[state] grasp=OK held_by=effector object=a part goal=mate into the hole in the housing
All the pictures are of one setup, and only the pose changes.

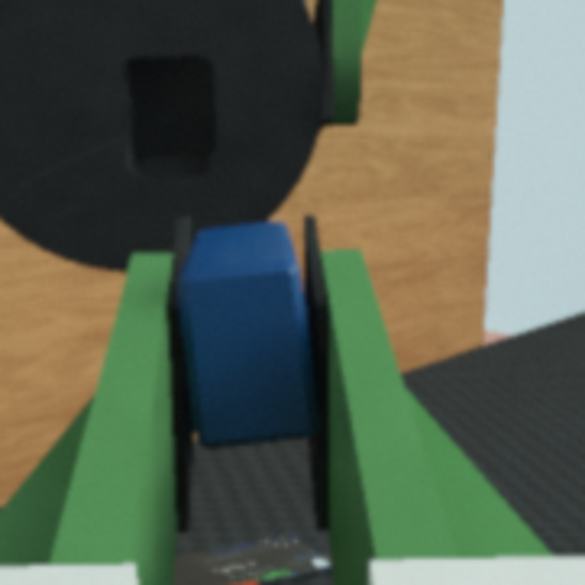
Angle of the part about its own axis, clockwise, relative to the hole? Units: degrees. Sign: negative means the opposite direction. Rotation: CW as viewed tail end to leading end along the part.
-5.6
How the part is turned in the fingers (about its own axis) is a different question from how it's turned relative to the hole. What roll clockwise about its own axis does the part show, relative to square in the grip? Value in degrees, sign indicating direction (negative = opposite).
-5.5
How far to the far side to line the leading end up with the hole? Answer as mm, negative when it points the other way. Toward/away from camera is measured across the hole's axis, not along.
-9.4
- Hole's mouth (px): (170, 117)
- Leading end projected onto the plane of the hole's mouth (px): (246, 192)

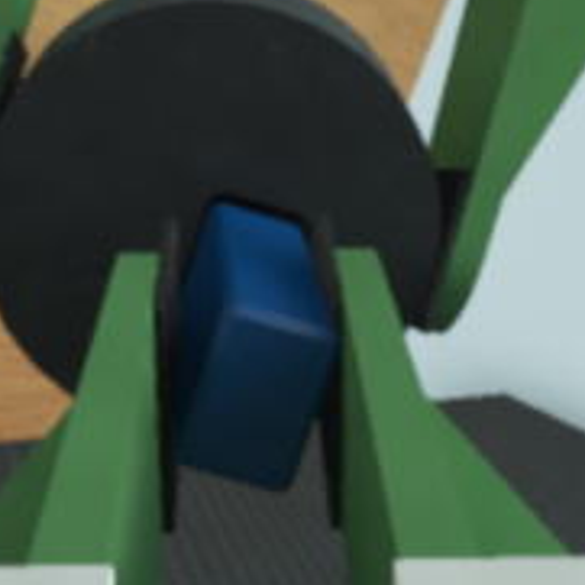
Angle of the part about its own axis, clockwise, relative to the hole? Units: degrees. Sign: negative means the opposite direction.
+0.7
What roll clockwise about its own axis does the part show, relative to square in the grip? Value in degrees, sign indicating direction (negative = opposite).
+19.4
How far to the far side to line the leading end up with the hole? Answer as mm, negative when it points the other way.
+0.2
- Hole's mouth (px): (241, 270)
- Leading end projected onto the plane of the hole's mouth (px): (235, 268)

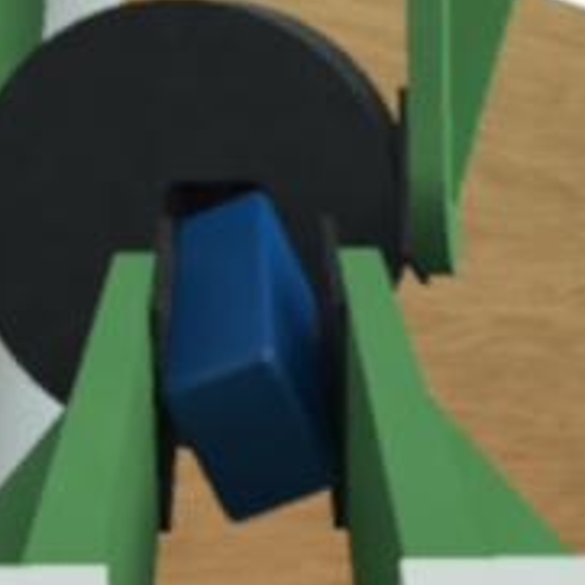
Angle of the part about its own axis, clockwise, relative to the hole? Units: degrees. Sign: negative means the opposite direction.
-19.1
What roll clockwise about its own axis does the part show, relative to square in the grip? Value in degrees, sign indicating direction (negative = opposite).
-22.9
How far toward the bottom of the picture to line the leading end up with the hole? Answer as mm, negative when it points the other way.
0.0
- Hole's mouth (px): (217, 255)
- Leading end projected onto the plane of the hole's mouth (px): (251, 256)

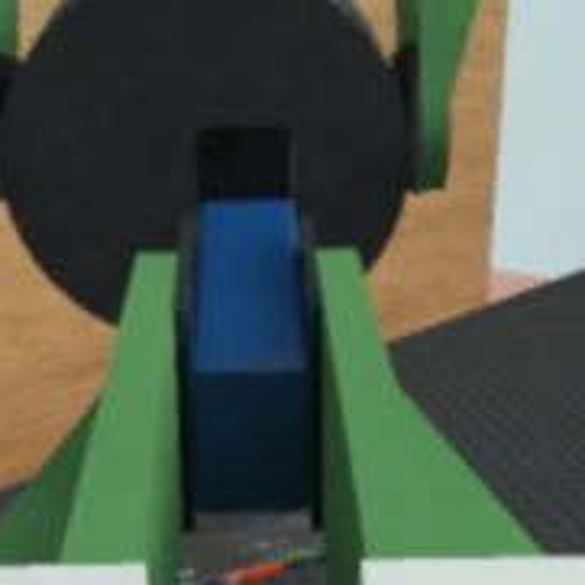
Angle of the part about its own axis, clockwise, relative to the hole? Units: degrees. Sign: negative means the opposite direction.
0.0
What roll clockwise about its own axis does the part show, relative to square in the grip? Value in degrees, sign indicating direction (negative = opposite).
0.0
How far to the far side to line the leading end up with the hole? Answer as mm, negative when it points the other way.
0.0
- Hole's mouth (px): (245, 189)
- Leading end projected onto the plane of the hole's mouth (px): (245, 189)

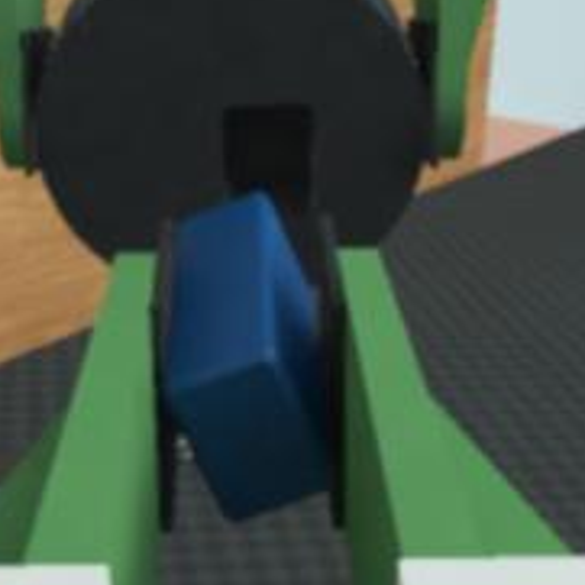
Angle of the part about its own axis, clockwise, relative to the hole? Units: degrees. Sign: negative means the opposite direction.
-21.7
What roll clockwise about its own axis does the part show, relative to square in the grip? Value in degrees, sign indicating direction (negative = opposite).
-21.7
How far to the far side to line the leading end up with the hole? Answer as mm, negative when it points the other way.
+3.2
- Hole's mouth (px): (269, 162)
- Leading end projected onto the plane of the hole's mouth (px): (244, 140)

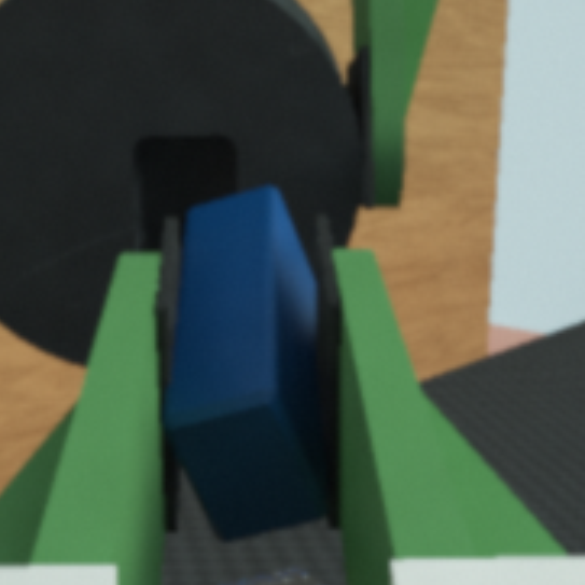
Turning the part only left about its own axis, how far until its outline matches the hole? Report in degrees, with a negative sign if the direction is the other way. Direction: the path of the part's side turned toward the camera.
-18.5
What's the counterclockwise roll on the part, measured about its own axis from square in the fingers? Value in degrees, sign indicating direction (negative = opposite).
+18.7
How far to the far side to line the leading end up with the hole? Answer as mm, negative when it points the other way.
-0.8
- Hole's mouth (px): (186, 204)
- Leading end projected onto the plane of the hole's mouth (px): (251, 213)

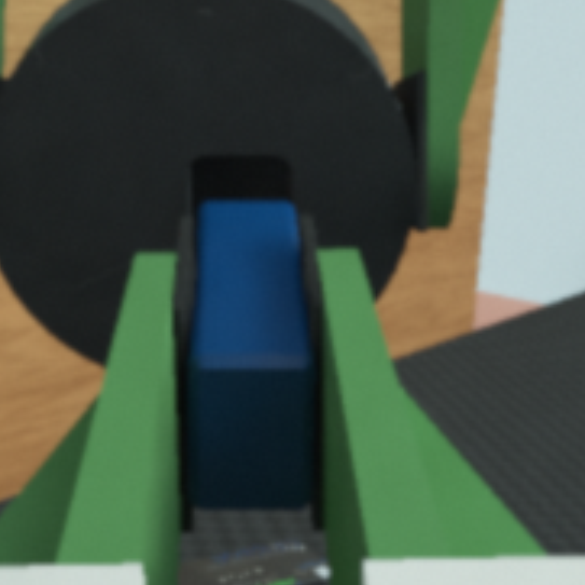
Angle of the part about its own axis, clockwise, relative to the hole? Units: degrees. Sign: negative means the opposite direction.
0.0
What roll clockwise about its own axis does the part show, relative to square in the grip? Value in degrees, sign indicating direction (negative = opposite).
+1.6
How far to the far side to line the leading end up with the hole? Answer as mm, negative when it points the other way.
0.0
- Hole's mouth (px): (239, 222)
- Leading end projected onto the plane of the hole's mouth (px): (245, 221)

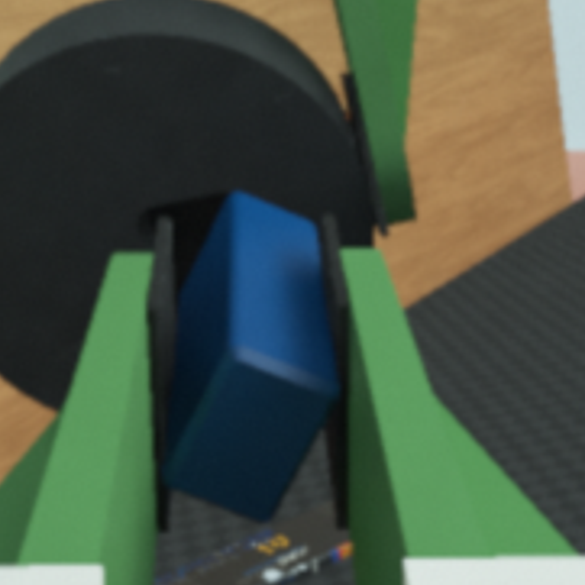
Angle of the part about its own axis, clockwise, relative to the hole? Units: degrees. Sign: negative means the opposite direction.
+37.5
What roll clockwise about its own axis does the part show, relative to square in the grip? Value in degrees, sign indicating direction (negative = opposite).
+25.9
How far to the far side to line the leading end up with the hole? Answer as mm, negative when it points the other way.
+4.1
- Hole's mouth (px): (202, 263)
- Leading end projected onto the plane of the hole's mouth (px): (244, 229)
